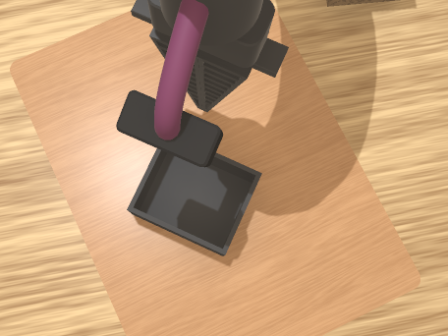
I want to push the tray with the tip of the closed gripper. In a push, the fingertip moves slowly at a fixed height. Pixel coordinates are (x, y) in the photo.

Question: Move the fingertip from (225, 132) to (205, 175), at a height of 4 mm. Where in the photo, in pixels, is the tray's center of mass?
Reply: (195, 195)

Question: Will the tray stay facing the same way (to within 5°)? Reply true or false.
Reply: true
